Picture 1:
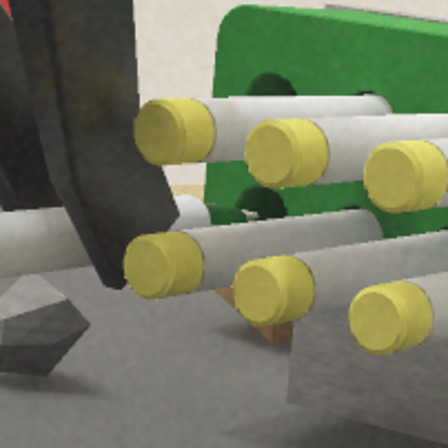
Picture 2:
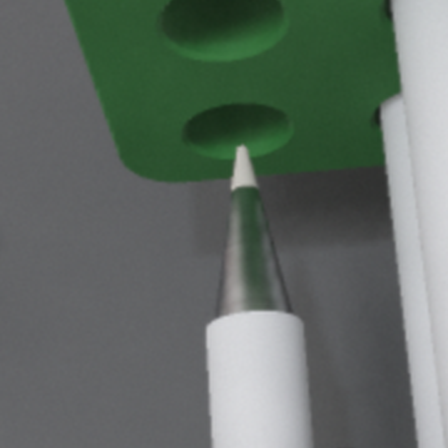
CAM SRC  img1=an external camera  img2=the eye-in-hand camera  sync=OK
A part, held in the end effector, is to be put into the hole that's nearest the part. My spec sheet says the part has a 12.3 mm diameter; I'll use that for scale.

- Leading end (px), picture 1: [255, 215]
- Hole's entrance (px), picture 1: [260, 217]
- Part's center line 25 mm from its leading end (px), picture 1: [189, 223]
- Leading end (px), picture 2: [242, 148]
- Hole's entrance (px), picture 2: [237, 132]
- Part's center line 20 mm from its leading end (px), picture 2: [251, 287]
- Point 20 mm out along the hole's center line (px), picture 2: [247, 269]
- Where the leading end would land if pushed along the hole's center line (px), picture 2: [240, 129]
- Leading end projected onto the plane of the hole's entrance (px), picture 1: [262, 214]

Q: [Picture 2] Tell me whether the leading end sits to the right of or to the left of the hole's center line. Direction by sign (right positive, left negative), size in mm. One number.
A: 0.4
